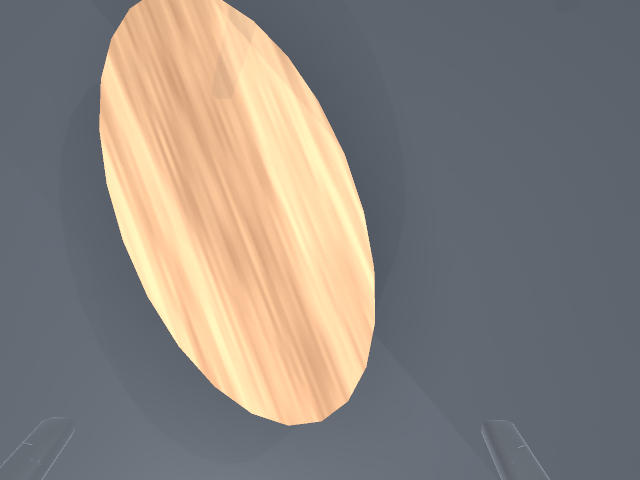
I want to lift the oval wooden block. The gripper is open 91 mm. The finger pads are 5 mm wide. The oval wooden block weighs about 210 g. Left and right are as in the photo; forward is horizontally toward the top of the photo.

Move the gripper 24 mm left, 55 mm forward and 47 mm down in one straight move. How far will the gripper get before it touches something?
All the way

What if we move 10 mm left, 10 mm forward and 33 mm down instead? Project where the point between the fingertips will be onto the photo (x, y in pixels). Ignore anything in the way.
(252, 357)

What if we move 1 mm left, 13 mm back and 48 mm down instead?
(288, 424)
